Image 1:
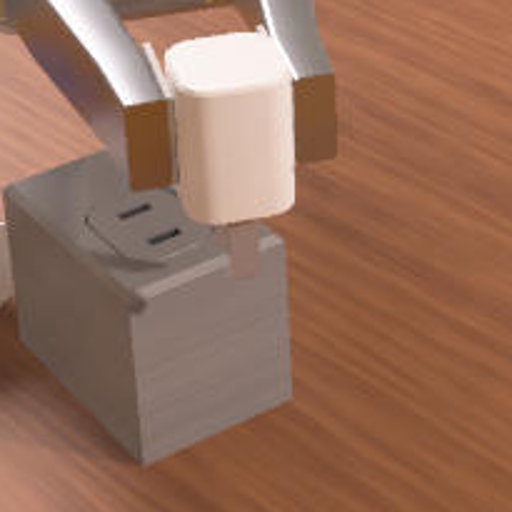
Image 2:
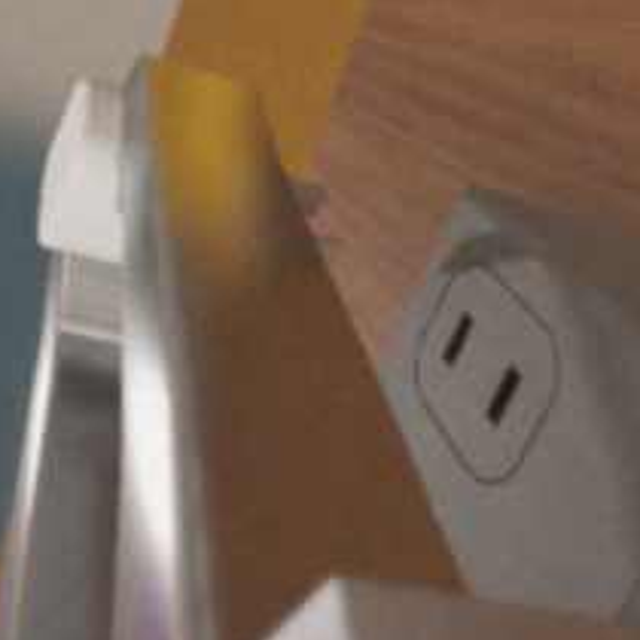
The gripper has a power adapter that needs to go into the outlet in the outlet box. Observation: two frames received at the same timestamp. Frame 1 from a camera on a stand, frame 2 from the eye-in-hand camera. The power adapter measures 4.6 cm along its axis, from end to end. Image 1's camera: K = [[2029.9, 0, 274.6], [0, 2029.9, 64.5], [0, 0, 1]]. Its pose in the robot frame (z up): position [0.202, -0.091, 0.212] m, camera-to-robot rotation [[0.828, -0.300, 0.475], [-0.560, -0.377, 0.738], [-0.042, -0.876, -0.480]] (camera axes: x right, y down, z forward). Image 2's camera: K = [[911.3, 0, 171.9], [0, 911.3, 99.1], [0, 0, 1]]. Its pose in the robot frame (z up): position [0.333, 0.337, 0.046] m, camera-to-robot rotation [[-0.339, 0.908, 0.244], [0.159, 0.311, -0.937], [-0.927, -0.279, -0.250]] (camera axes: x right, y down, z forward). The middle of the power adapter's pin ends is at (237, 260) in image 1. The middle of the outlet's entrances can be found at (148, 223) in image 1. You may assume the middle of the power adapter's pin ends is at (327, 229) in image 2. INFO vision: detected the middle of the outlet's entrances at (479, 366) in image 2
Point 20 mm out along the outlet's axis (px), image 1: (142, 145)
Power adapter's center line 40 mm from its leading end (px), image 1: (227, 89)
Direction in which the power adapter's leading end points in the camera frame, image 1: [0.04, 0.88, 0.47]
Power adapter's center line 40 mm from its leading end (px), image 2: (100, 168)
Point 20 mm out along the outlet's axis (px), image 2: (346, 333)
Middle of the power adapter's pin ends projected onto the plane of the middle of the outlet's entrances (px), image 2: (377, 243)
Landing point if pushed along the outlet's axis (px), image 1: (240, 298)
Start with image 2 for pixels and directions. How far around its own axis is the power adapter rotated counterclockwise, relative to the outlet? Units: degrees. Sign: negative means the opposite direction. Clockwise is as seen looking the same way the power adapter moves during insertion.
-20
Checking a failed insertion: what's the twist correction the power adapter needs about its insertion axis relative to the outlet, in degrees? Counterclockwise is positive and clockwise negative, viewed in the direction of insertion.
20°
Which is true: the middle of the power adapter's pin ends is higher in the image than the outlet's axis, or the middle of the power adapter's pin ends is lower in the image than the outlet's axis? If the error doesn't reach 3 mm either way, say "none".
Higher
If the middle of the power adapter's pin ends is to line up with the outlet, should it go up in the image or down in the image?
Down
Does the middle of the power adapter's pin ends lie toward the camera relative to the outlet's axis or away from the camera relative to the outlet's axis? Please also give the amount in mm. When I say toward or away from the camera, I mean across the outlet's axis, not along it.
Away, 33.6 mm
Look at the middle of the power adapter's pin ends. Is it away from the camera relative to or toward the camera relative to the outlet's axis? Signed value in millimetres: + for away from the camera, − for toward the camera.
33.6
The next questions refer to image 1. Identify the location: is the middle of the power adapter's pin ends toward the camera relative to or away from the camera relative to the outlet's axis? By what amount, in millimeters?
Toward, 31.3 mm
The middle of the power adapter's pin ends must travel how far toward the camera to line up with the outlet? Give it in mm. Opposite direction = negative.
-31.3
